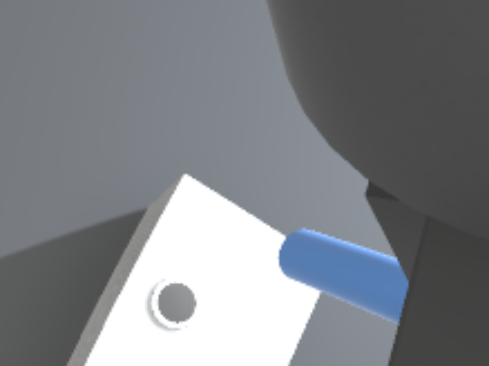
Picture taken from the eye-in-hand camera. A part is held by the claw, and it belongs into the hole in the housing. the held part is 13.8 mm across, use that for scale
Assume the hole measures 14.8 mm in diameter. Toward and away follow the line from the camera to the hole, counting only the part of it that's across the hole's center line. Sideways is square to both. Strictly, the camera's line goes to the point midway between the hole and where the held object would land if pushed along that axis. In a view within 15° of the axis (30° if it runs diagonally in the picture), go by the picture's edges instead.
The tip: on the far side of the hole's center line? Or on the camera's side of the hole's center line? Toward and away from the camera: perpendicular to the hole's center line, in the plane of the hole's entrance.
Far side
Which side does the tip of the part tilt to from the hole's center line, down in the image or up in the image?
Up
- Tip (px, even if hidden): (296, 253)
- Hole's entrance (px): (177, 302)
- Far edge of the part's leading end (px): (311, 246)
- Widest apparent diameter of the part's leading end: 37 px
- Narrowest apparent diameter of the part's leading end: 29 px
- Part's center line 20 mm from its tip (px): (342, 269)
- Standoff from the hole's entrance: 86.4 mm
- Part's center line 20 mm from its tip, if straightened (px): (335, 235)
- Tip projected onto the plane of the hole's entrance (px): (185, 306)
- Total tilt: 25 degrees
